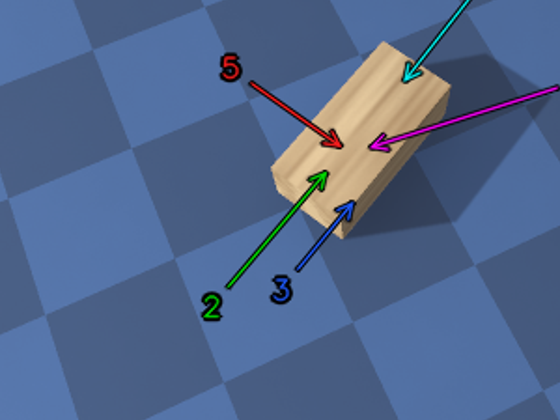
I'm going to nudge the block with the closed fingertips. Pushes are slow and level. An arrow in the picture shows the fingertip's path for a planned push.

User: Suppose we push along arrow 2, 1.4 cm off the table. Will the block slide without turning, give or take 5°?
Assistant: Yes
